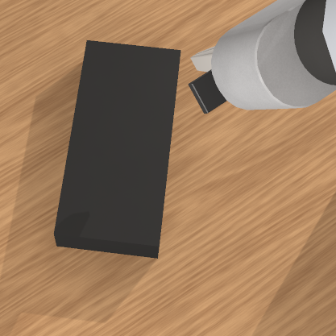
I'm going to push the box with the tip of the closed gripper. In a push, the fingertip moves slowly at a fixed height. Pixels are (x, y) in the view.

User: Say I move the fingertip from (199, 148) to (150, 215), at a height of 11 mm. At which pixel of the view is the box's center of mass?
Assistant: (120, 144)

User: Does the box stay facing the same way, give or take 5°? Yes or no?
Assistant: No
